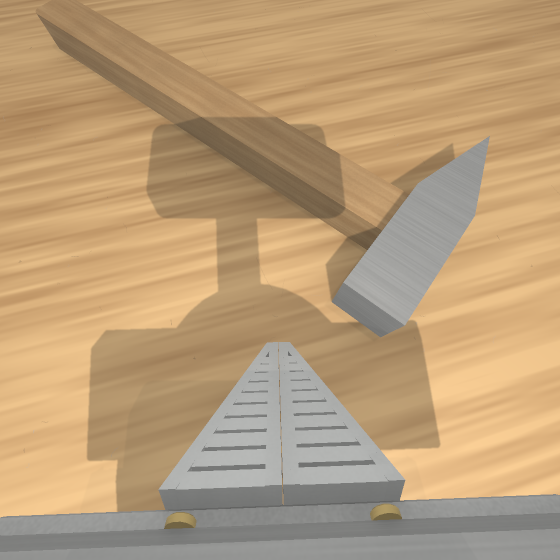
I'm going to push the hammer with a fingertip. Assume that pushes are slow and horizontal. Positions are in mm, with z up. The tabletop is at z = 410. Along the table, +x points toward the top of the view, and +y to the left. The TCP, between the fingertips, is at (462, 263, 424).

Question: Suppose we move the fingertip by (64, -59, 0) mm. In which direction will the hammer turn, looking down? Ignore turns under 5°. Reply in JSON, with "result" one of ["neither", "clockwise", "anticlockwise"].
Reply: {"result": "anticlockwise"}

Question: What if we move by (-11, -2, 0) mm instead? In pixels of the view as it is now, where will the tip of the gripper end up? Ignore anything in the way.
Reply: (283, 377)

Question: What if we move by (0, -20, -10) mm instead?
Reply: (328, 350)

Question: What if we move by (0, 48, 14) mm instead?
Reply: (129, 341)
